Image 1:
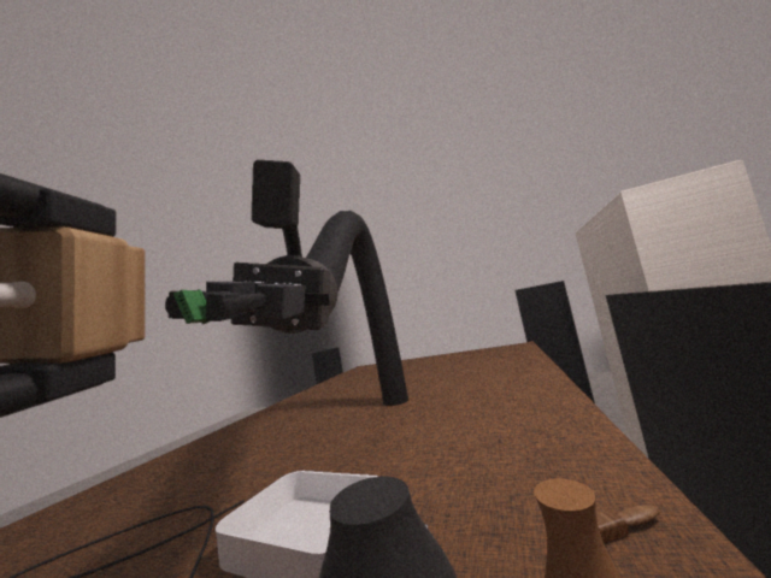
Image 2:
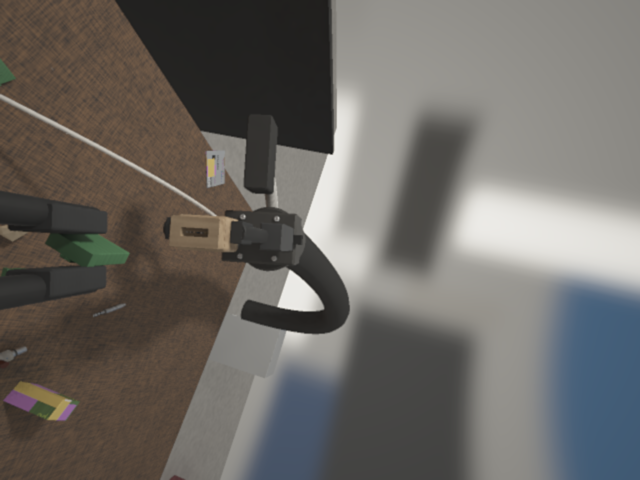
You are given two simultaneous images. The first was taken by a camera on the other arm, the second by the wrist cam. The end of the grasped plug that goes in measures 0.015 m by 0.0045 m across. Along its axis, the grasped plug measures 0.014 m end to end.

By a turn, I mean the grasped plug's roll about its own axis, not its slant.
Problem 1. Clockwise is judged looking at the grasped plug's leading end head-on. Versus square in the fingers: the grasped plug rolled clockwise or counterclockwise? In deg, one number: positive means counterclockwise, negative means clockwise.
28
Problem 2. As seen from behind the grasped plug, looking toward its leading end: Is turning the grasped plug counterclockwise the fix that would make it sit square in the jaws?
Yes
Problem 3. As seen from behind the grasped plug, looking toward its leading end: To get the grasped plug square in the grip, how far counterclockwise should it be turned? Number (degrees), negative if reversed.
28
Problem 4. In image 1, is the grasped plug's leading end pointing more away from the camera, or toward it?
Toward
